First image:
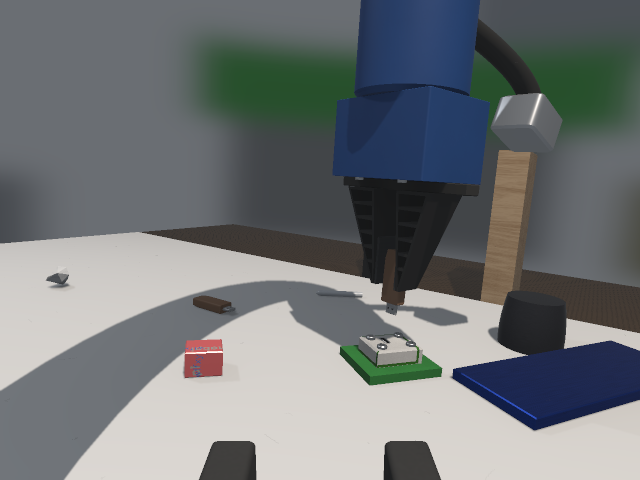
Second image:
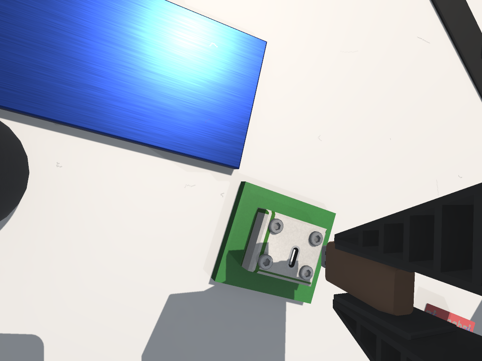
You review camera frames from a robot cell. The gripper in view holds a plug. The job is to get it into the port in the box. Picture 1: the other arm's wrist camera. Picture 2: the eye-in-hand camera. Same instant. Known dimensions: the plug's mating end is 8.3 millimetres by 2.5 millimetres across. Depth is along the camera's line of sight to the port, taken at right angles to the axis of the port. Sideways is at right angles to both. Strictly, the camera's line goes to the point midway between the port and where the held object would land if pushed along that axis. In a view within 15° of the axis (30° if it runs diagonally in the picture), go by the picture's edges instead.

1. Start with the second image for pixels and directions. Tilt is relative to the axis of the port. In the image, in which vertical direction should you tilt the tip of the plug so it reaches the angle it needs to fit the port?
Down
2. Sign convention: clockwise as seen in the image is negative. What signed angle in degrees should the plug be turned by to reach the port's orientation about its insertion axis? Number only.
-17
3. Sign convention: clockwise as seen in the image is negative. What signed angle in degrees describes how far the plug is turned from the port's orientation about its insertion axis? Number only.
17
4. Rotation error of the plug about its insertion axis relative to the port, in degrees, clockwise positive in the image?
-17
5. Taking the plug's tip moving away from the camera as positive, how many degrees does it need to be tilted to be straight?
-2°
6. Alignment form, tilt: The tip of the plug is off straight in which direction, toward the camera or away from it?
The tip is off straight by 2° away from the camera.
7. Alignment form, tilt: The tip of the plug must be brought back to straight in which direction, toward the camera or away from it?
The tip must be brought back 2° toward the camera.
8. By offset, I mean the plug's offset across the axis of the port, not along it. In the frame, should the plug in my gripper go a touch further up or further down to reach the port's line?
down
